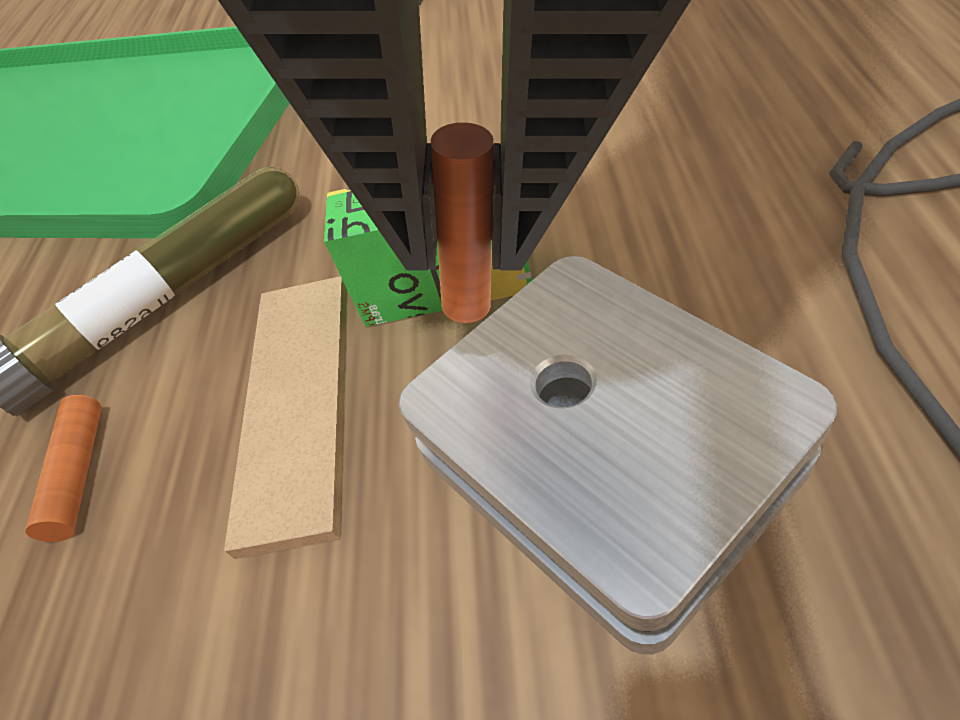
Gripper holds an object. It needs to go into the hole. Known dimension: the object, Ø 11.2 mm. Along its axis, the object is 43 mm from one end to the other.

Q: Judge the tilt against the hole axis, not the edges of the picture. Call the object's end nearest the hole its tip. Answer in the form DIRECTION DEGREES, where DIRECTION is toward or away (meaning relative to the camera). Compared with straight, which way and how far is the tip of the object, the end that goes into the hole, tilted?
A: away 2
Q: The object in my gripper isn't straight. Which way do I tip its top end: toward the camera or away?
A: Away from the camera.
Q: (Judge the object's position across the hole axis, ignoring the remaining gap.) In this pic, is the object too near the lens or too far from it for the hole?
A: Too far
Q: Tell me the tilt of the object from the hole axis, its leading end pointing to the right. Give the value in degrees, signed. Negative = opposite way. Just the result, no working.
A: -10
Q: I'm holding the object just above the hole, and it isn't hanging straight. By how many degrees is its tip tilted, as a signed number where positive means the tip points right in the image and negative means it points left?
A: -10°
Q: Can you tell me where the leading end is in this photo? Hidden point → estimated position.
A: (466, 304)
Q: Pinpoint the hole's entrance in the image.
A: (563, 380)
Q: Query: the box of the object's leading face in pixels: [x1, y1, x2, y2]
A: [441, 286, 490, 322]
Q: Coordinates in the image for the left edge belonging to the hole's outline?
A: (535, 386)
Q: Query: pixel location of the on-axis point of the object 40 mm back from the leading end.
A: (462, 153)
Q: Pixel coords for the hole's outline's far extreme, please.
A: (557, 359)
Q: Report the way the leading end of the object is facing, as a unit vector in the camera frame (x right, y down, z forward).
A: [0.00, 0.61, 0.79]
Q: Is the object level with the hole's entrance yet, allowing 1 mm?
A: no
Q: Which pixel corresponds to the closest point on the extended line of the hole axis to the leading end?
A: (555, 331)
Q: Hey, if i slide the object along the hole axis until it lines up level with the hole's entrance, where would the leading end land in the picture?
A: (480, 352)
